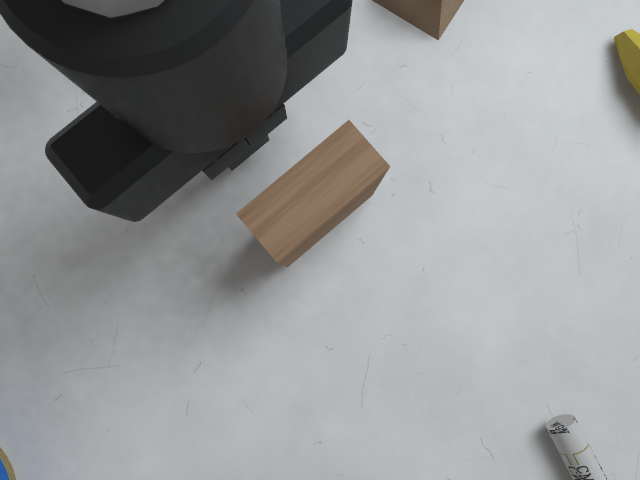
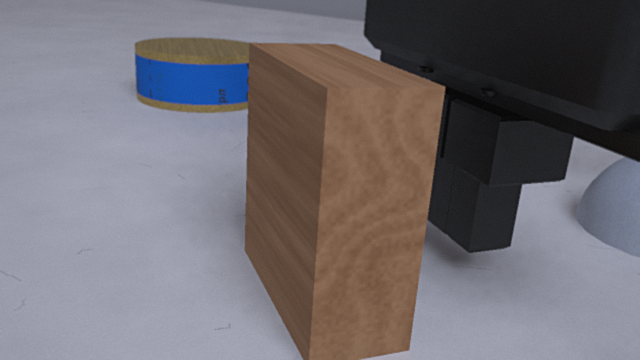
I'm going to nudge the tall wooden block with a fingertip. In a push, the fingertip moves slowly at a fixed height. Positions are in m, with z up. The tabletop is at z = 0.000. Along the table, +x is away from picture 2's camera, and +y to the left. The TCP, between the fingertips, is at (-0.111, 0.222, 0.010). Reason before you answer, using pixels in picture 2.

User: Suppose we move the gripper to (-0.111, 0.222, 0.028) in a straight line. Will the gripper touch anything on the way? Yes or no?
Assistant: Path of the gripper's tip: (464, 234) to (472, 185)
Height above the table: 0.010 m to 0.028 m
Nothing is in the way.
Answer: No
